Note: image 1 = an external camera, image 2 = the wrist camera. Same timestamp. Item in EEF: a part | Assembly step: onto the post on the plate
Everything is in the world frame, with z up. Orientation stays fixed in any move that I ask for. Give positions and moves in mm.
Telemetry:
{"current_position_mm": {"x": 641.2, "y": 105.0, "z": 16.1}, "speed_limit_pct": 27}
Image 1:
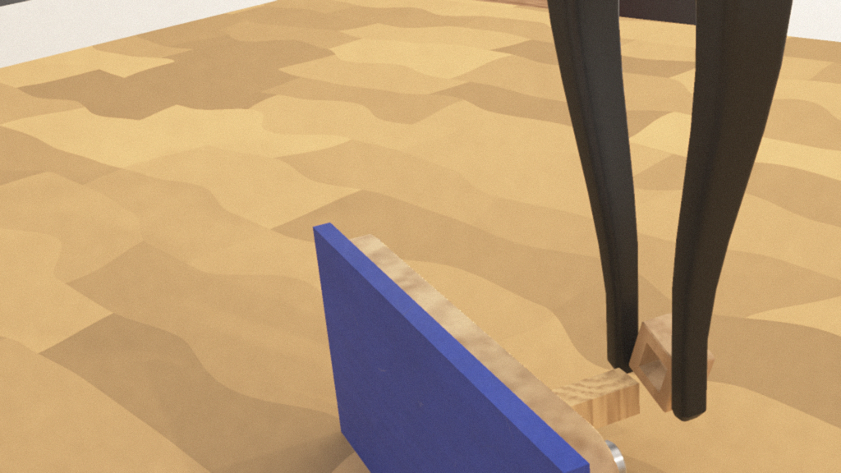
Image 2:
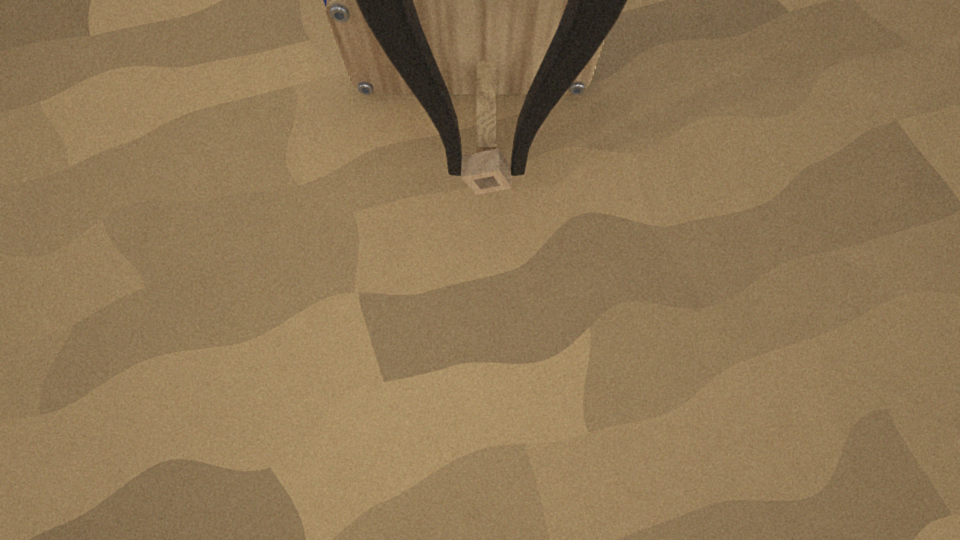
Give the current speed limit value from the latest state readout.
27%

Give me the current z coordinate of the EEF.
16.1
